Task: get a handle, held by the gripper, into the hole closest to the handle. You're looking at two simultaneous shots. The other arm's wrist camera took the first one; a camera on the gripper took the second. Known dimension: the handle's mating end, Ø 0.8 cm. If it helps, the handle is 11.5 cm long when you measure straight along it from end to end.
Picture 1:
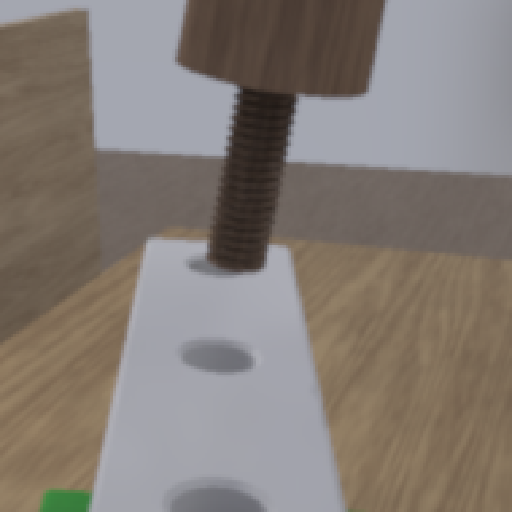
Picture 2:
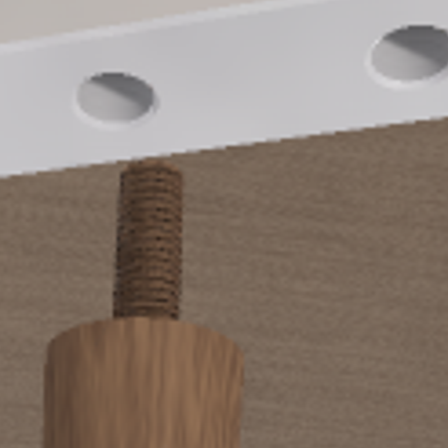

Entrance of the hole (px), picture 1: (219, 354)
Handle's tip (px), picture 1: (234, 262)
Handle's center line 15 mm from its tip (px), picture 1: (256, 148)
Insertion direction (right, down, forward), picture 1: [-0.04, 0.92, 0.38]
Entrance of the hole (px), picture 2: (114, 102)
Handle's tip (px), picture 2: (151, 175)
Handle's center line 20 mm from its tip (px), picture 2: (145, 327)
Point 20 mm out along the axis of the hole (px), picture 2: (106, 238)
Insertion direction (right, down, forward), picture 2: [0.07, -0.91, 0.40]
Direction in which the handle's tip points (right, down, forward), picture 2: [0.06, -0.95, 0.30]
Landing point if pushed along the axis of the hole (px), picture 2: (155, 103)
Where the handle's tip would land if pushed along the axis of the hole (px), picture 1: (228, 340)
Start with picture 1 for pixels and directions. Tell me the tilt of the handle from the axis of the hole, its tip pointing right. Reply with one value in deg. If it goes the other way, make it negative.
-5.9
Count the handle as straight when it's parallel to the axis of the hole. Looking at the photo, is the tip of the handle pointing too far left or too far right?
It's pointing too far left.
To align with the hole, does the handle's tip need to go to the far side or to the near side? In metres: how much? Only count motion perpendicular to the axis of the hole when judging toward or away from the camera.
0.0049 m to the near side
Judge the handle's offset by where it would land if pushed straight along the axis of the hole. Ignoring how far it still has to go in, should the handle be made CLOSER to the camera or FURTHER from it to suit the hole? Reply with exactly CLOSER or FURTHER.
CLOSER
